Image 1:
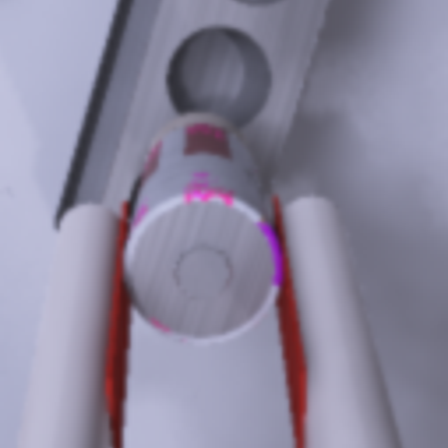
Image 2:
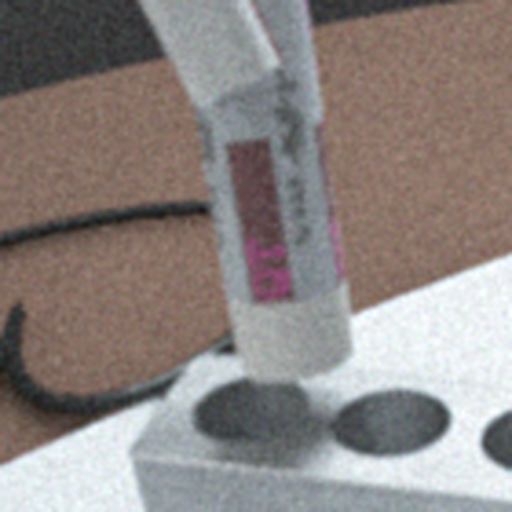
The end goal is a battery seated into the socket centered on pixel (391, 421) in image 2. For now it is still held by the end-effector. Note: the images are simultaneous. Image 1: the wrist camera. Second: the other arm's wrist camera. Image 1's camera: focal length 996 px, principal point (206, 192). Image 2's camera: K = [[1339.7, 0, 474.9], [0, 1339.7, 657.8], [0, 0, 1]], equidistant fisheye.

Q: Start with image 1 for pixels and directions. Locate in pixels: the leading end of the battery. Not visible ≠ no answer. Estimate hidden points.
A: (199, 164)
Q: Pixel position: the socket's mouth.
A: (219, 80)
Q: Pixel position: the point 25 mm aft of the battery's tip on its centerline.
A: (200, 192)
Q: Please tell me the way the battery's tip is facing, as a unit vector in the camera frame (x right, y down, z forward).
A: [-0.01, -0.23, 0.97]
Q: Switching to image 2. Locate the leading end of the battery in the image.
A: (298, 360)
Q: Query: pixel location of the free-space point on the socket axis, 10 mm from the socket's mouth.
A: (386, 375)
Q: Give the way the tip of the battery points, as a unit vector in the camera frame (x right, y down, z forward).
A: [0.10, 0.82, 0.57]
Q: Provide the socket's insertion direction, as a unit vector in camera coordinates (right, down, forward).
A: [0.04, 0.71, 0.71]
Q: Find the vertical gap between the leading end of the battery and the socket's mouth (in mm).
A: 11 mm
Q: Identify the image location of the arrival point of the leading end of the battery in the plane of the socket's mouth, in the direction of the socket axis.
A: (305, 408)
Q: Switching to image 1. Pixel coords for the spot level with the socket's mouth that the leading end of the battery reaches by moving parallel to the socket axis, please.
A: (190, 156)
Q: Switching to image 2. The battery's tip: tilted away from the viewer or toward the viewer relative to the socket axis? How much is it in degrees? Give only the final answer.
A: toward, 10.7°
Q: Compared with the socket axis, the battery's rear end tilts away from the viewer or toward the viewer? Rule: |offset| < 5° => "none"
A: away
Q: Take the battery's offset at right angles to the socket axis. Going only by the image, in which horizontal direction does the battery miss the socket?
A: Leftward
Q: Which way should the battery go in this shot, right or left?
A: It should go right.
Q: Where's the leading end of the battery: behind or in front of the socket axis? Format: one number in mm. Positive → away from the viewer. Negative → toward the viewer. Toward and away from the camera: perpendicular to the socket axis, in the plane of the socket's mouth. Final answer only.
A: 8
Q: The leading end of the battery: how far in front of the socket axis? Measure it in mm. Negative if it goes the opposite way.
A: -8
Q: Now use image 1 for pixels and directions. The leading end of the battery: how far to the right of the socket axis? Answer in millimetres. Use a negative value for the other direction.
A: -6
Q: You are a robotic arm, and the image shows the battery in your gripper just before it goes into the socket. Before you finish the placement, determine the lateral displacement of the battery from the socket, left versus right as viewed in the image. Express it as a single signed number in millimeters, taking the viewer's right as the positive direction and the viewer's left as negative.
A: -6 mm
